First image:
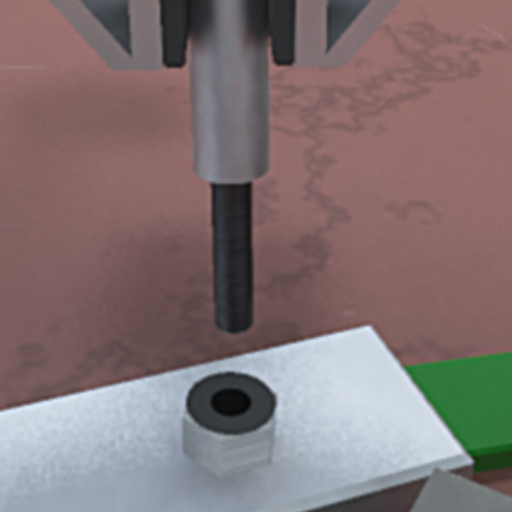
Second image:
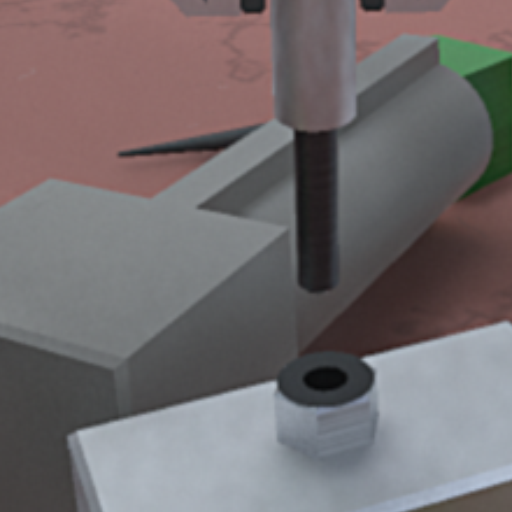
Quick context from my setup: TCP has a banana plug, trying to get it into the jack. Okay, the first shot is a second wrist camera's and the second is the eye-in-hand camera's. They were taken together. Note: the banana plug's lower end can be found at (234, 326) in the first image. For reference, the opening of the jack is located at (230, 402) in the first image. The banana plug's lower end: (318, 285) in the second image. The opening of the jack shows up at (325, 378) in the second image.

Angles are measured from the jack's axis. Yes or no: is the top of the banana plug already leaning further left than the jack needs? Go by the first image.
yes
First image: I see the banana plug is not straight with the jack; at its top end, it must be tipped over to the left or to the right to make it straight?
It must be tipped to the right.
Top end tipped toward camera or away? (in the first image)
away
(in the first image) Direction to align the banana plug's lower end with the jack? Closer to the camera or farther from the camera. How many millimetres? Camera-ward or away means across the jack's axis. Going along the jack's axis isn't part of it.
0.0 mm
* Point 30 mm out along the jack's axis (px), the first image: (237, 156)
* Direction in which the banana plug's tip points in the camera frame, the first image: [0.02, 0.92, 0.40]
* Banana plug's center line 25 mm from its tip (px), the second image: (313, 38)
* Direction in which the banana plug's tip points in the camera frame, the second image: [0.02, 0.92, 0.40]
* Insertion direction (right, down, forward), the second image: [0.06, 0.94, 0.32]
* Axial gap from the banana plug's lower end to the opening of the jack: 10.1 mm
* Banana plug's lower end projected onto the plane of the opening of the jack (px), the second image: (324, 378)
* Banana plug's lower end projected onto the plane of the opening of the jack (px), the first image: (232, 402)
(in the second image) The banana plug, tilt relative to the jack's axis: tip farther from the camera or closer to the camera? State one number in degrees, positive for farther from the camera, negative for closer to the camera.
5
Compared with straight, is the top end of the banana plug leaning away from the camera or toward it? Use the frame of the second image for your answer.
Toward
